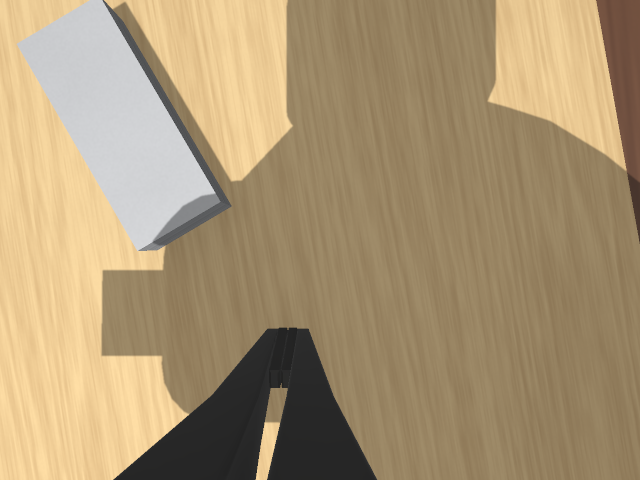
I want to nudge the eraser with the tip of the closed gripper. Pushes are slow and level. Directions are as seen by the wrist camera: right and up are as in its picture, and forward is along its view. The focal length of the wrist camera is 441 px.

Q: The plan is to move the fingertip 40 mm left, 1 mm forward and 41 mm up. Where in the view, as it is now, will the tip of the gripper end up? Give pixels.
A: [139, 182]

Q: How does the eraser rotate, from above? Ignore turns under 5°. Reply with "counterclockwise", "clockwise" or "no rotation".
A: clockwise
